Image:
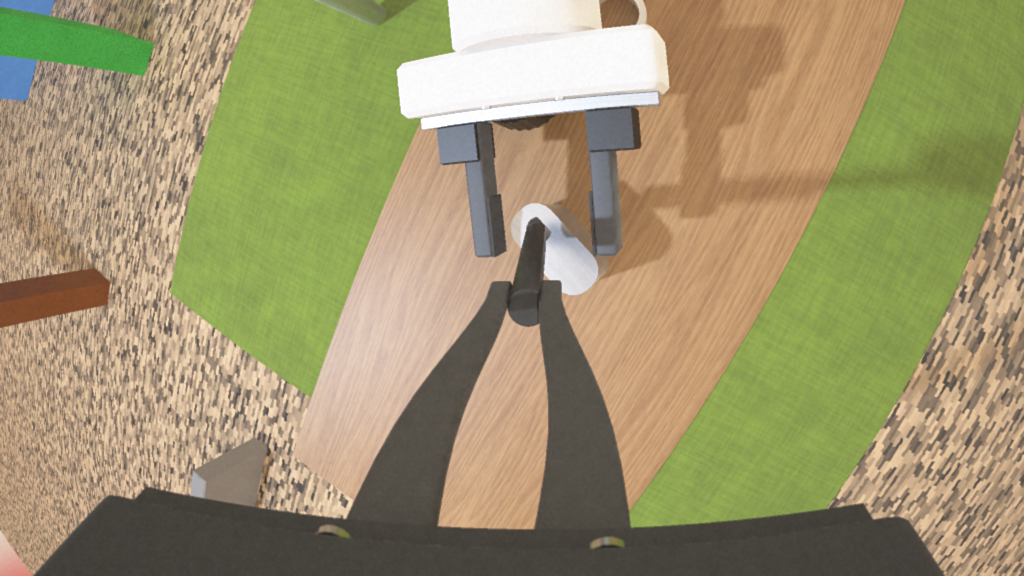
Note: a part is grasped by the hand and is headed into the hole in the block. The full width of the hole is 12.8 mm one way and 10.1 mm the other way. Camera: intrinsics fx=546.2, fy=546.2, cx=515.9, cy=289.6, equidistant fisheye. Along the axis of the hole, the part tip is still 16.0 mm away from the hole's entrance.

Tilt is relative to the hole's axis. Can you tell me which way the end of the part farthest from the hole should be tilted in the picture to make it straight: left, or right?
Left
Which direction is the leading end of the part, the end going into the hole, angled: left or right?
left
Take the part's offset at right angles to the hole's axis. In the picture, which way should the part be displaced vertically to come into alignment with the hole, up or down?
Up
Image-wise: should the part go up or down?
Up
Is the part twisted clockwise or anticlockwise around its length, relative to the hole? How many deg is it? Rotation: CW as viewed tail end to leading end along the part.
Clockwise, 43°
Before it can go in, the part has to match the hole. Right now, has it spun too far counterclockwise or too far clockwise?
clockwise
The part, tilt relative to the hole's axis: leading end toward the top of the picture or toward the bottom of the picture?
Up
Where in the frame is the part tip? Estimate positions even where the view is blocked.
[538, 236]
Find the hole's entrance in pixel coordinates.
[538, 229]
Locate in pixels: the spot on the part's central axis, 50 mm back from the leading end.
[533, 268]
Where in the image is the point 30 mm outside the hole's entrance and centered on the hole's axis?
[522, 232]
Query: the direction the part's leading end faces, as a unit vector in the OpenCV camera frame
[0.07, -0.34, 0.94]
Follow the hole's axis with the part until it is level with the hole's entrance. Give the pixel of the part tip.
[546, 234]
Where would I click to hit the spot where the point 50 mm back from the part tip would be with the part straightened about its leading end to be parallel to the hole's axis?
[505, 242]
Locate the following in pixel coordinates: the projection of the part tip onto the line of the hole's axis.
[530, 230]
